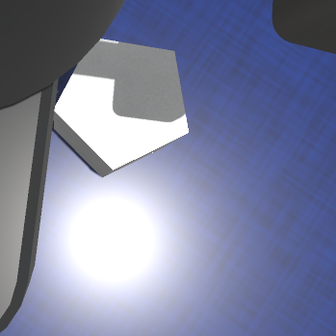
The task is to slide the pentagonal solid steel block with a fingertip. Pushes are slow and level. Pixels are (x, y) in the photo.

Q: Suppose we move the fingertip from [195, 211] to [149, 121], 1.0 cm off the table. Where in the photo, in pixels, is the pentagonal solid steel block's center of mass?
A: [117, 111]

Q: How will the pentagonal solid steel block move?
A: It slides, and turns counterclockwise by about 25° (seen from above).
